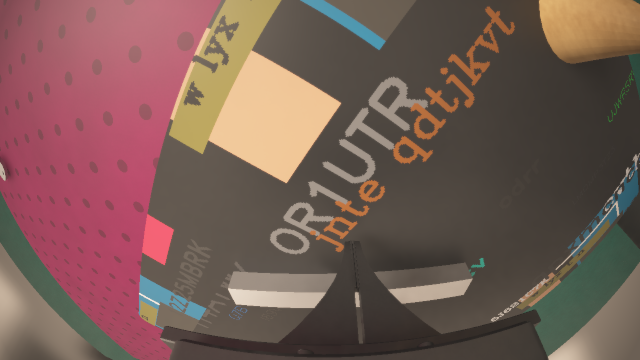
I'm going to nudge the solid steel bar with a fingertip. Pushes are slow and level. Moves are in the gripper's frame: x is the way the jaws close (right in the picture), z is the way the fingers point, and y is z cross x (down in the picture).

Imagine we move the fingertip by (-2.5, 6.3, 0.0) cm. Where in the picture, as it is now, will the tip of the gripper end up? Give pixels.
(306, 313)

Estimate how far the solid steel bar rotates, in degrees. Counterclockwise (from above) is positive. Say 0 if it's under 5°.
25
